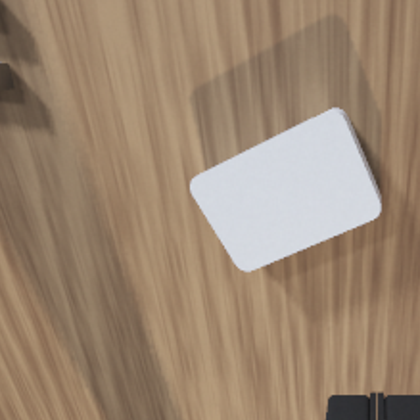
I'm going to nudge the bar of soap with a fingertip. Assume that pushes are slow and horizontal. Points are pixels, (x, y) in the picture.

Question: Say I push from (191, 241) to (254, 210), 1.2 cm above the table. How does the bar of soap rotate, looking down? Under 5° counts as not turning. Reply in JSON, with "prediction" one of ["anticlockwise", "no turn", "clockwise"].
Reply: {"prediction": "no turn"}
